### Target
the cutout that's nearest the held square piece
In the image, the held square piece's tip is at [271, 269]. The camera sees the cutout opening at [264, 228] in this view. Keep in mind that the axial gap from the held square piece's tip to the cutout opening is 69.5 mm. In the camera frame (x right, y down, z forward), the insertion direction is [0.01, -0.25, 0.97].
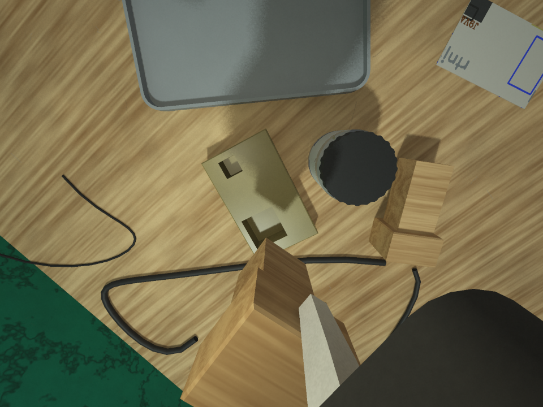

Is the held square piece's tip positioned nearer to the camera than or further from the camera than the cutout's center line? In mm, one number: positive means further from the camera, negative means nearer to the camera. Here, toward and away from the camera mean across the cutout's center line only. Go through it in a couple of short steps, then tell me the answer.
Tip at [271, 269], cutout at [264, 228]
Gap along the axis ≈ 69.5 mm
Pushed straight in, it lands at [272, 229]
Its miss has a component of 0.8 px further from the camera
Scale that way ≈ 1.09 px/mm
Offset = 0.8 / 1.09 = 0.7 mm
Answer: 0.7

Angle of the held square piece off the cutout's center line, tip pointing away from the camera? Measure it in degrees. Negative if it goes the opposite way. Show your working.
Tip at [271, 269]
50 mm back along its center line: [271, 321]
If it were straight, that would be at [270, 326]
The difference has a component of 4.9 px nearer to the camera
At about 2.0 px/mm, that's 4.9 / 2.0 = 2.4 mm
Its tail end leans asin(2.4 / 50) = 3° that way, so its tip points further from the camera
Answer: 3

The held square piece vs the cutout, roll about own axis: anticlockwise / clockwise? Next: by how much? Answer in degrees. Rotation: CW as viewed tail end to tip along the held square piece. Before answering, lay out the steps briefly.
Across its tip, its midline runs from [252, 256] to [291, 281]
Matched to the cutout, that would run from [260, 249] to [282, 288]
So it's rolled about 27° anticlockwise
Answer: anticlockwise, 27°

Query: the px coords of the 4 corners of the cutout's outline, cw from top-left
[241, 221], [271, 206], [287, 235], [257, 249]

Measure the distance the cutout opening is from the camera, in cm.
23.0 cm

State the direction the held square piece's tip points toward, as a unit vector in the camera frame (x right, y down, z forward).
[0.01, -0.20, 0.98]

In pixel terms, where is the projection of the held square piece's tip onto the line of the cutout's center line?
[260, 267]
